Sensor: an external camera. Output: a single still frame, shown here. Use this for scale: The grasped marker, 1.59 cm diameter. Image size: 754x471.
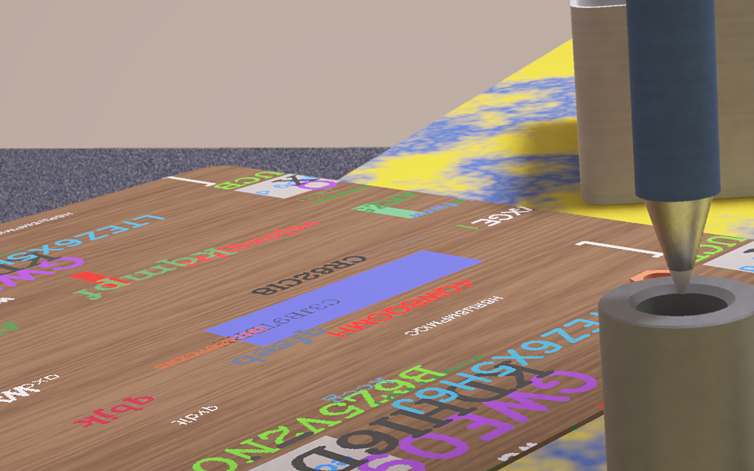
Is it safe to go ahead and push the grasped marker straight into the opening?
Yes. It's lined up and straight, so push it straight in.
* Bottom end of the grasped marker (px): [682, 292]
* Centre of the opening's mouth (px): [681, 299]
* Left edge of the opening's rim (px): [635, 300]
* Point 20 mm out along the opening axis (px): [677, 198]
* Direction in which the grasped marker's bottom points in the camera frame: [0.09, 0.96, 0.26]
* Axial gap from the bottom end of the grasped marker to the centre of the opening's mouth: 1.3 mm
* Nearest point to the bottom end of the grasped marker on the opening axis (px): [681, 292]
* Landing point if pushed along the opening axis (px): [682, 299]
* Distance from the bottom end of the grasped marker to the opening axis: 0.2 mm
